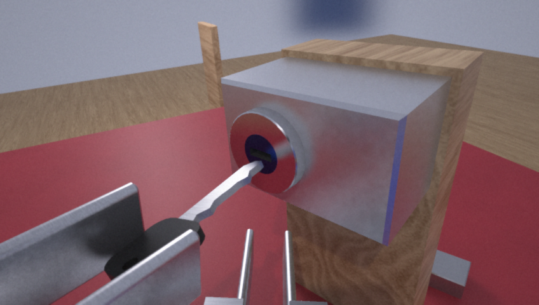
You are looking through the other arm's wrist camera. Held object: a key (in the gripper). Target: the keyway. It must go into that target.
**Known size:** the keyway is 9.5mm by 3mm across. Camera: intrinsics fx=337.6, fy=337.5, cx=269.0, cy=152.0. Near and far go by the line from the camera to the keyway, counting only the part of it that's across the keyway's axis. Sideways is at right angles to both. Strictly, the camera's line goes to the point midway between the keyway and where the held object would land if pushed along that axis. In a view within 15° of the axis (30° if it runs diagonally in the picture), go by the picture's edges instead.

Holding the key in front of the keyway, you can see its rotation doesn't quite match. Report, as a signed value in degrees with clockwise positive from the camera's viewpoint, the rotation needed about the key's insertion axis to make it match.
+19 degrees

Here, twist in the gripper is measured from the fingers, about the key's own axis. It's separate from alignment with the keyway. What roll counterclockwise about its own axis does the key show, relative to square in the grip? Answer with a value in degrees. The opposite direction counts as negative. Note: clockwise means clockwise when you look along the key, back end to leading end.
+28
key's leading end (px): [259, 163]
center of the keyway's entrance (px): [260, 154]
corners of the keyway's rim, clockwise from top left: [249, 147], [270, 154], [271, 162], [250, 154]
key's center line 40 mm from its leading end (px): [164, 243]
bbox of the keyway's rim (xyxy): [249, 147, 271, 162]
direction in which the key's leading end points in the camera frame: [0.59, -0.49, 0.64]
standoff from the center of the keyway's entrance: 3.0 mm
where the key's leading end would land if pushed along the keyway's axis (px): [265, 160]
